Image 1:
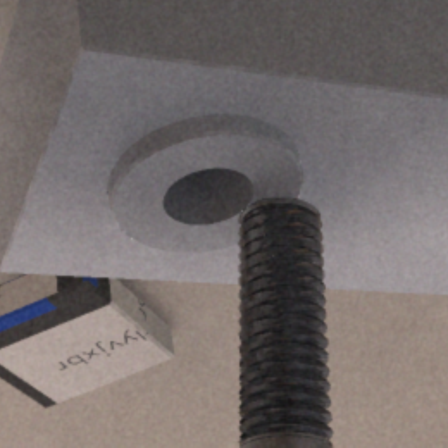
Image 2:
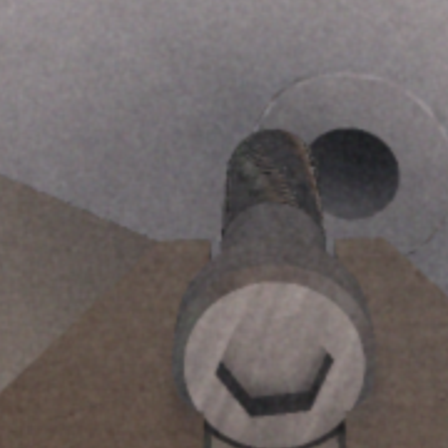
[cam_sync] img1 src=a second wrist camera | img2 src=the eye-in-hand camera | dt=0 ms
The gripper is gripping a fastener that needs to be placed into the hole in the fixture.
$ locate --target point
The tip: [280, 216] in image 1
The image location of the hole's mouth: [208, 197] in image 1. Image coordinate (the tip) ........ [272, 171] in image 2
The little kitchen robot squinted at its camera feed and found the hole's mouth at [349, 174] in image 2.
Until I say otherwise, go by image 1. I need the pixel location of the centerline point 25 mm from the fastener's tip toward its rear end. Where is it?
[285, 430]
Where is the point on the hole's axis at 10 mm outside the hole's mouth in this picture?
[222, 268]
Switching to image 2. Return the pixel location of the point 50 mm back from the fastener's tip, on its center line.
[274, 354]
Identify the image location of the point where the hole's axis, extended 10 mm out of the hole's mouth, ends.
[337, 211]
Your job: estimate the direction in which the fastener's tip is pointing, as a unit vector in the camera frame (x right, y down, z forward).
[0.00, -0.28, 0.96]
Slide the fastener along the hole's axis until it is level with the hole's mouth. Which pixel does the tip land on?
[277, 159]
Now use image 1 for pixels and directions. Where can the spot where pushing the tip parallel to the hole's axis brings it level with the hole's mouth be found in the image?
[274, 193]
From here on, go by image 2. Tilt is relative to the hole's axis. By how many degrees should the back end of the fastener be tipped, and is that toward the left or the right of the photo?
7°, toward the left.
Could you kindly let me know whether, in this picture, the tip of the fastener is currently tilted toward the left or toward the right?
The tip is tilted toward the left.
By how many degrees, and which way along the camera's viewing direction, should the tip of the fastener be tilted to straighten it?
10° toward the camera
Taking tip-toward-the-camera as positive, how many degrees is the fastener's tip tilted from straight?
-10 degrees
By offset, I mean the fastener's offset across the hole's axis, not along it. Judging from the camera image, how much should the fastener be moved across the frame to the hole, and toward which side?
8 mm toward the right
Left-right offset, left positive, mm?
8 mm
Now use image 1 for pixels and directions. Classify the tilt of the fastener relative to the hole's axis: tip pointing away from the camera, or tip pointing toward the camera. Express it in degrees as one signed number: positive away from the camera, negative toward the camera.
-5
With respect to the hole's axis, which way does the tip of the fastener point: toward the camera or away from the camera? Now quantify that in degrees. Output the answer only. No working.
Toward, 5°
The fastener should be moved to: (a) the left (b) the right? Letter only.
a
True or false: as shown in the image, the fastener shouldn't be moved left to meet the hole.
False
